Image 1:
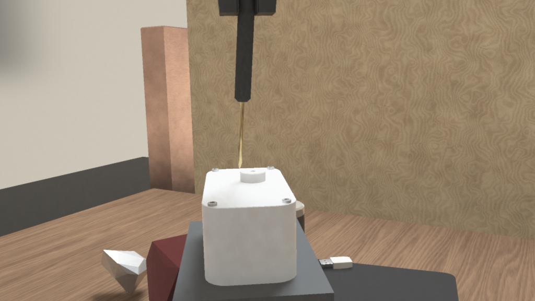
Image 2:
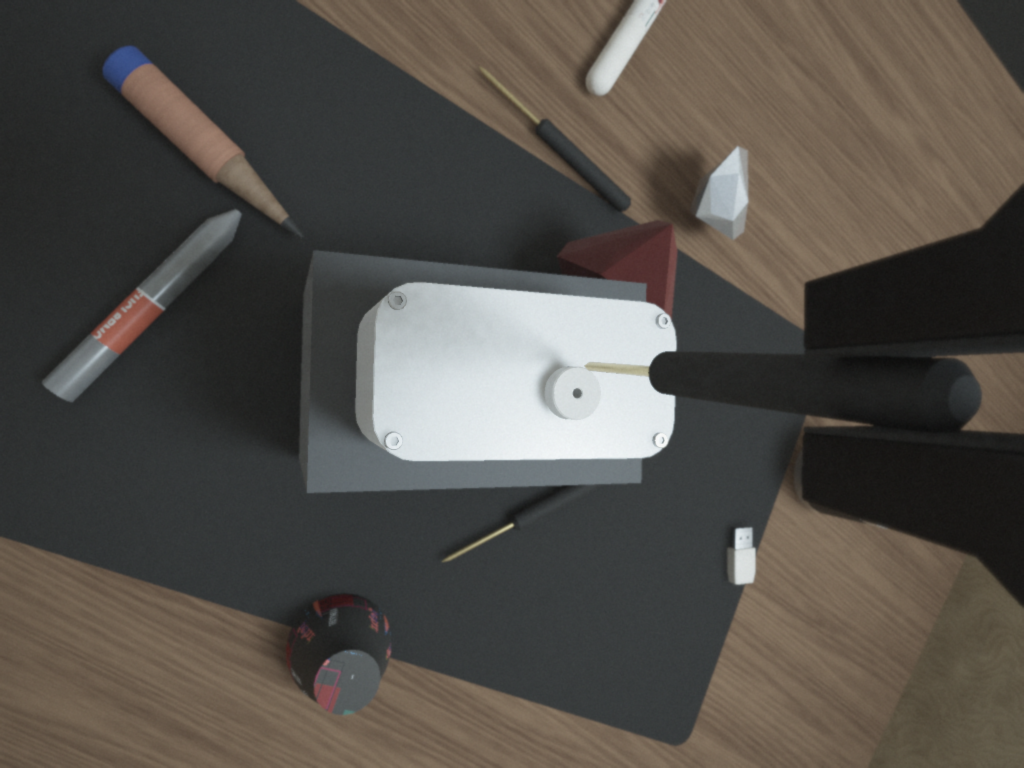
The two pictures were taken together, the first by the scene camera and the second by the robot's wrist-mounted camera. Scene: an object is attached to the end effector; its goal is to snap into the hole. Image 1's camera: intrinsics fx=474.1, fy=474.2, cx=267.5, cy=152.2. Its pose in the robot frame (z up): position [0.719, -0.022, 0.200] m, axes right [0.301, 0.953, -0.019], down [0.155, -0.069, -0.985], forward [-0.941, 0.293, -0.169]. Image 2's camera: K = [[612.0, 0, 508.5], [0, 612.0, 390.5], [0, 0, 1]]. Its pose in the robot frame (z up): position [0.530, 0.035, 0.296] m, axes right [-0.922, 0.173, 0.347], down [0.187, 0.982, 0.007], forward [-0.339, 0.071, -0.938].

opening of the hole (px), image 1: [252, 171]
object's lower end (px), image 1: [239, 169]
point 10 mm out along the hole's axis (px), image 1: [252, 154]
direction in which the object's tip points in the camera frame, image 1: [-0.05, 0.98, 0.20]
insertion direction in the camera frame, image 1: [0.02, 0.99, 0.17]
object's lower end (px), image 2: [584, 365]
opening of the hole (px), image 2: [577, 393]
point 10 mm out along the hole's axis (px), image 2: [594, 393]
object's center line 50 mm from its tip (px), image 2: [689, 374]
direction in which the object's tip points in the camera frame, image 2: [-0.31, -0.08, 0.95]
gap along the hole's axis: 1 mm
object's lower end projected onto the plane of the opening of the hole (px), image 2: [582, 365]
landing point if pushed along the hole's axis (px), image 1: [239, 171]
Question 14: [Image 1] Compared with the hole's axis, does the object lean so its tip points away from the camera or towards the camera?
away
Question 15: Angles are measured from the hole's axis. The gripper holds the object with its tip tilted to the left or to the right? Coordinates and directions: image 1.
The tip is tilted to the left.
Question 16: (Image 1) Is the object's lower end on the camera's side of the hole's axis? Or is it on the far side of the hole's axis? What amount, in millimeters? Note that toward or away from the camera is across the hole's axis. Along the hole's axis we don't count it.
far side, 1 mm
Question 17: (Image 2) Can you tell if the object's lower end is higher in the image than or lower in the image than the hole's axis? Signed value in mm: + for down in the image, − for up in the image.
-8
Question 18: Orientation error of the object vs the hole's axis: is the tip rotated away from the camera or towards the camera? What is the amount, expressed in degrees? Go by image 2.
away, 2°
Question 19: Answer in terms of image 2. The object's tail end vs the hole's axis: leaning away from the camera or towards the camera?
towards
